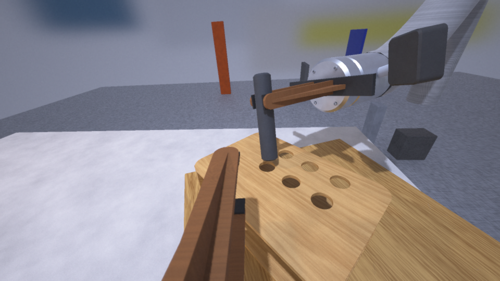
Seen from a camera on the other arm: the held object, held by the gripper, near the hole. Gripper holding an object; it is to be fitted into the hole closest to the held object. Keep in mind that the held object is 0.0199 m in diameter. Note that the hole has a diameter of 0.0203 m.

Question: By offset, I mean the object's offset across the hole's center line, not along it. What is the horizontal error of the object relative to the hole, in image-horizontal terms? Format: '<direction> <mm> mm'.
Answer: right 3.3 mm
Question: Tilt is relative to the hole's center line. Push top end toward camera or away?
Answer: toward
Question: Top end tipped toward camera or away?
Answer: away
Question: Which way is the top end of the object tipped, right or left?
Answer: It's tipped left.
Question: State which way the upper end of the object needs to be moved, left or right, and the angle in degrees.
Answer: Right, 5 degrees
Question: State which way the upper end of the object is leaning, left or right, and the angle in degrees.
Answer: Left, 5 degrees
